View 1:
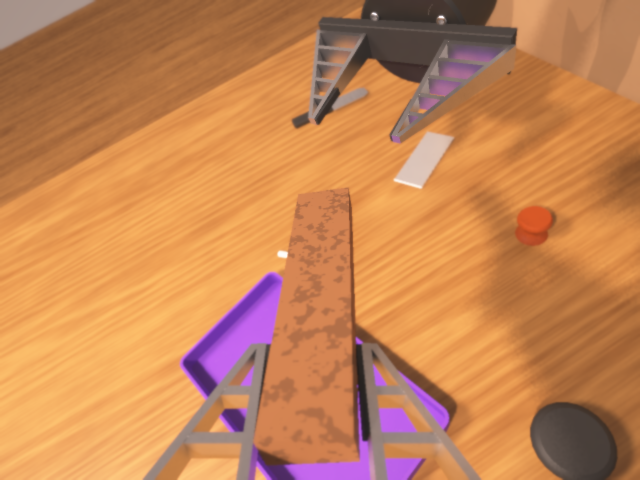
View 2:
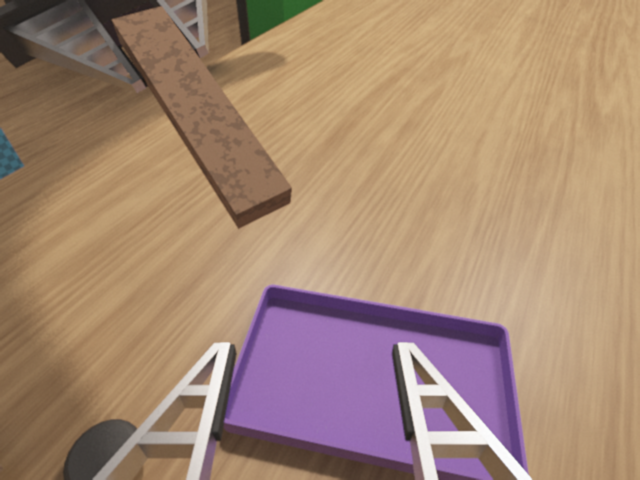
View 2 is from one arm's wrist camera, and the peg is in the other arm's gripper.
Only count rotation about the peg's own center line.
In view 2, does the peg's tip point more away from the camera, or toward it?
Toward
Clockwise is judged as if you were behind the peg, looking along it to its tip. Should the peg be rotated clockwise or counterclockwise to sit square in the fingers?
Clockwise
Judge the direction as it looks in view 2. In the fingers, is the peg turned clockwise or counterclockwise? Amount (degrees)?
Clockwise, 11 degrees
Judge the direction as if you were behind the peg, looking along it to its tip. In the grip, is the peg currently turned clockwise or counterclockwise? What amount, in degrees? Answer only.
Counterclockwise, 11 degrees
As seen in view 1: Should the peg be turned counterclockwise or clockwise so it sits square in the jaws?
Clockwise
